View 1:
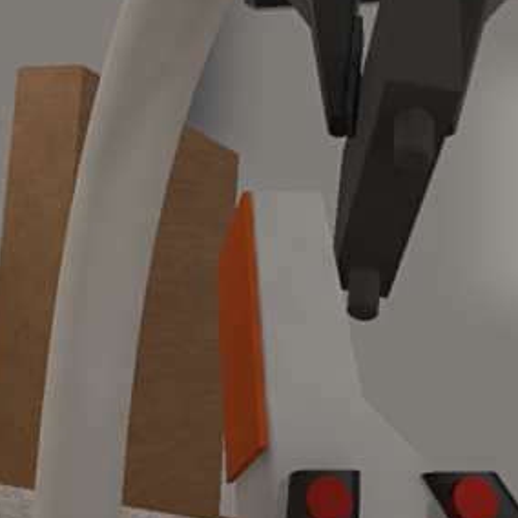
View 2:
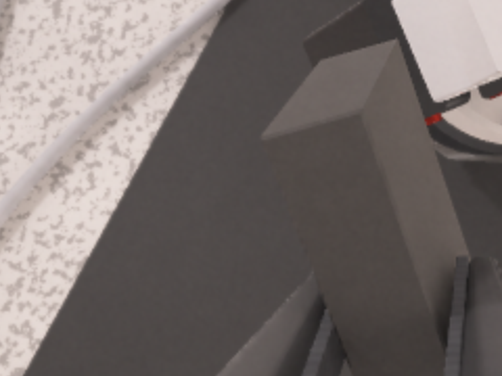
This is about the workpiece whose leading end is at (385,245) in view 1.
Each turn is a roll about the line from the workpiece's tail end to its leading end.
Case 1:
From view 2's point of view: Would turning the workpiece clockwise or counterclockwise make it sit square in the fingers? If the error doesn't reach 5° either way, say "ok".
clockwise

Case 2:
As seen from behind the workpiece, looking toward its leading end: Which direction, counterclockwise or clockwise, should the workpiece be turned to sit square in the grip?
clockwise
